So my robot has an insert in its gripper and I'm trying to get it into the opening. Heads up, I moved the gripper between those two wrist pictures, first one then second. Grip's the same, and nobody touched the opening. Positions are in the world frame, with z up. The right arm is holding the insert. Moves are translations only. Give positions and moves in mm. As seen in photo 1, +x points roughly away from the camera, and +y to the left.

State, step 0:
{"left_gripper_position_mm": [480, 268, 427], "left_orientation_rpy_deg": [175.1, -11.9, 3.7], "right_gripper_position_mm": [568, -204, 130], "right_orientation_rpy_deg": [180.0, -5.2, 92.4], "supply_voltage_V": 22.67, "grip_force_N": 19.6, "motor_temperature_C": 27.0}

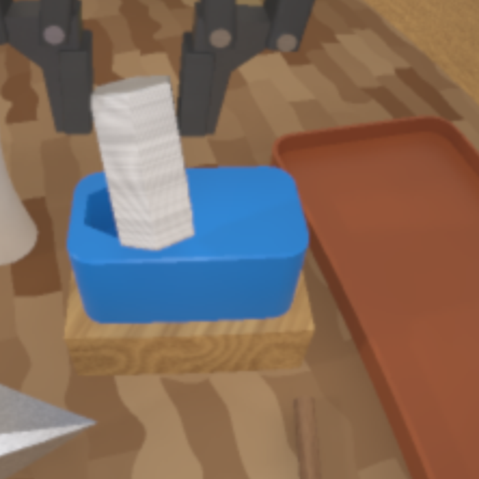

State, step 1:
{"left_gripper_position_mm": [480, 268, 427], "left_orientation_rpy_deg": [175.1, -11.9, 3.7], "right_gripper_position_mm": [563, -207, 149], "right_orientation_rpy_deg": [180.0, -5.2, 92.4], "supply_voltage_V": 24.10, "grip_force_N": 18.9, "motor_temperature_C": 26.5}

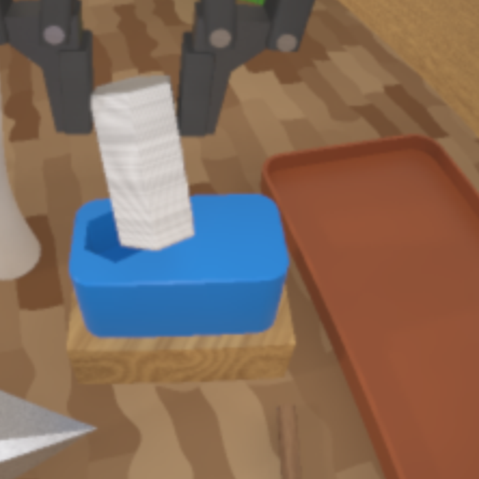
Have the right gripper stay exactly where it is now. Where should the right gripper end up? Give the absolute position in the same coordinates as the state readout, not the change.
[563, -207, 149]
